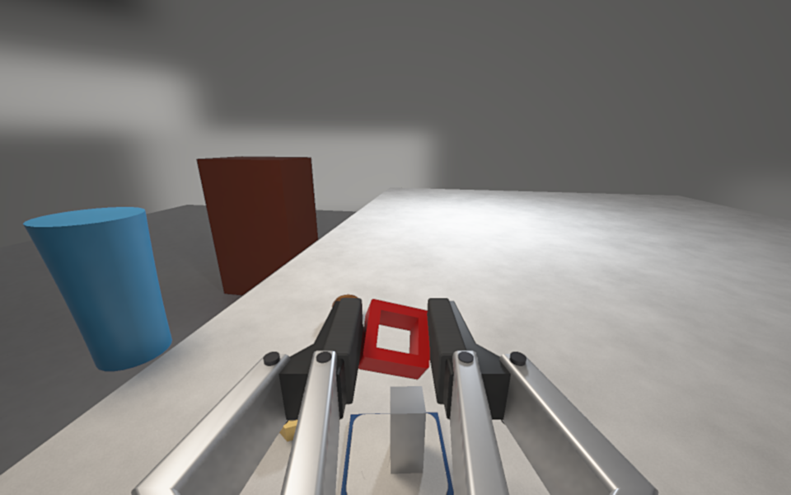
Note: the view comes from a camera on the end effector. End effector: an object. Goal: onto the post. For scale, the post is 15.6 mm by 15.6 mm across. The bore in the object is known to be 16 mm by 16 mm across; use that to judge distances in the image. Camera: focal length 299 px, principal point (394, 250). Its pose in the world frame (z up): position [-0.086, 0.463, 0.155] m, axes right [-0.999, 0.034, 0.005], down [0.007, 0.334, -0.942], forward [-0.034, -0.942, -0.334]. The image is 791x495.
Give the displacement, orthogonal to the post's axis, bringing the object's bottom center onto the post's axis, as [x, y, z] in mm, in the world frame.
[-7.6, -2.7, 0.0]
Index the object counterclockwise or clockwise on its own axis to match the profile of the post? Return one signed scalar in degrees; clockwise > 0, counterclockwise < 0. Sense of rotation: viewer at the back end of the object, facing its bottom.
-2
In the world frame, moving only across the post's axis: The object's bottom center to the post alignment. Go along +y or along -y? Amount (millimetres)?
2.7 mm -y
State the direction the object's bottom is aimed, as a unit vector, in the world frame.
[0.25, -0.45, -0.86]
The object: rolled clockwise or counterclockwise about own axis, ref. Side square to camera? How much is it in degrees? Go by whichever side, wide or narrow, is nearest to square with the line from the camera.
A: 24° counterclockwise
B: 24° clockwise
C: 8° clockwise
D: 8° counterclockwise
A
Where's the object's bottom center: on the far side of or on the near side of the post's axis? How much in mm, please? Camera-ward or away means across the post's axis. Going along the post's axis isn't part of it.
3.1 mm to the near side
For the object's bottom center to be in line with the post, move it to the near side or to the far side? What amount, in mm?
3.1 mm to the far side
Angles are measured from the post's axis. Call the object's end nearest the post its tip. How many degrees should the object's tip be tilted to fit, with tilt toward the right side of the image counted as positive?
16°
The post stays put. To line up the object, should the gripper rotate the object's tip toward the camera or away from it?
Rotate the tip 27° toward the camera.
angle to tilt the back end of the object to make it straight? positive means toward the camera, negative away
-27°
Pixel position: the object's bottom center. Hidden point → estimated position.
(390, 344)
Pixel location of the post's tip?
(407, 399)
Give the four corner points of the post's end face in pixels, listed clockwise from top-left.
(389, 386), (421, 385), (426, 413), (390, 413)
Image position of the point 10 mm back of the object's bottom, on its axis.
(397, 333)
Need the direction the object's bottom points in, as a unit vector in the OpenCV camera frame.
[-0.27, 0.66, 0.70]
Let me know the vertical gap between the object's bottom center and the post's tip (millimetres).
32.1
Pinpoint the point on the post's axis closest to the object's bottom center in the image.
(408, 340)
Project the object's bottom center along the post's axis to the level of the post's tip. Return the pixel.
(390, 404)
